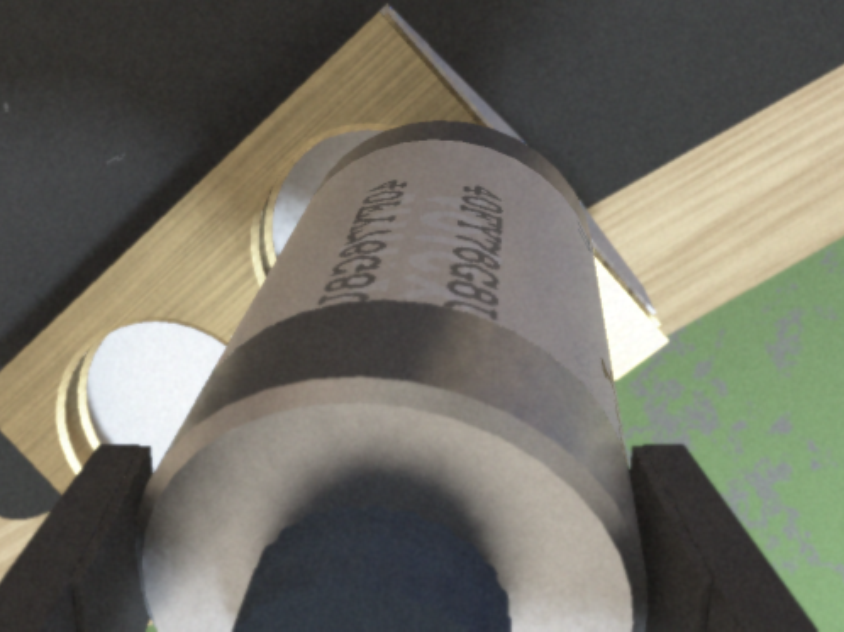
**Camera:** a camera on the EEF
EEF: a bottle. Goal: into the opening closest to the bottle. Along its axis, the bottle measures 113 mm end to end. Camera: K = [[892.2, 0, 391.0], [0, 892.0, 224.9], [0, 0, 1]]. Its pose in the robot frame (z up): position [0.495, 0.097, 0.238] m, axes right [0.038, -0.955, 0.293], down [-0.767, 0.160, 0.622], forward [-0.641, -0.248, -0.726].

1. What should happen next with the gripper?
Swing the bottle's back end 11° up in the image, pivoting on its leading end. Shift the bottle 24.9 mm left and 11.5 mm down in the image. Then slide it straight in.
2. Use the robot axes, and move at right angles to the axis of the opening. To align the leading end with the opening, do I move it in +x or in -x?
-x
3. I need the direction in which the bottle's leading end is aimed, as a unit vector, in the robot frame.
[-0.27, -0.42, -0.87]
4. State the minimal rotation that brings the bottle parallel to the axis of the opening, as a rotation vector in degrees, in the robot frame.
[-1, 10, -5]
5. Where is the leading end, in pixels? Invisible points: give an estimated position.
[445, 255]
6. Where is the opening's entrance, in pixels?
[372, 248]
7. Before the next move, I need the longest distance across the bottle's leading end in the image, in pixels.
270 px
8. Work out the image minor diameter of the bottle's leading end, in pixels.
241 px
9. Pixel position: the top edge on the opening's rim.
[371, 130]
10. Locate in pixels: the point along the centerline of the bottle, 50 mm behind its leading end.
[421, 379]
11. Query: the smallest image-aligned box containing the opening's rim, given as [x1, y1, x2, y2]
[258, 130, 491, 360]
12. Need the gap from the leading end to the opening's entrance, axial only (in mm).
50.0 mm
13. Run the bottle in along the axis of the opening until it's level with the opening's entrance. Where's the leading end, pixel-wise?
[460, 211]
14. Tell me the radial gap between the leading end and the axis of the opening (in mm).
27.4 mm
